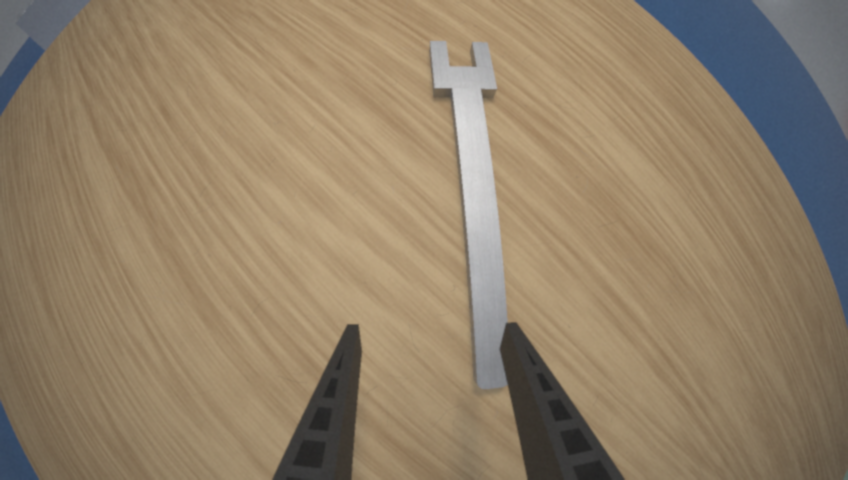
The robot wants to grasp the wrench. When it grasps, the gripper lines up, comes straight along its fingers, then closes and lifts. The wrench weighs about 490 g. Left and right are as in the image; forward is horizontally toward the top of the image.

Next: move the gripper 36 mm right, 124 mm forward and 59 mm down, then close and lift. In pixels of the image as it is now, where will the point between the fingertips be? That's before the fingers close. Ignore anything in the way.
(480, 126)

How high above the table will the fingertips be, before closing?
13 mm

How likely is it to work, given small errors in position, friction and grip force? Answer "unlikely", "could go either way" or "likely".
likely
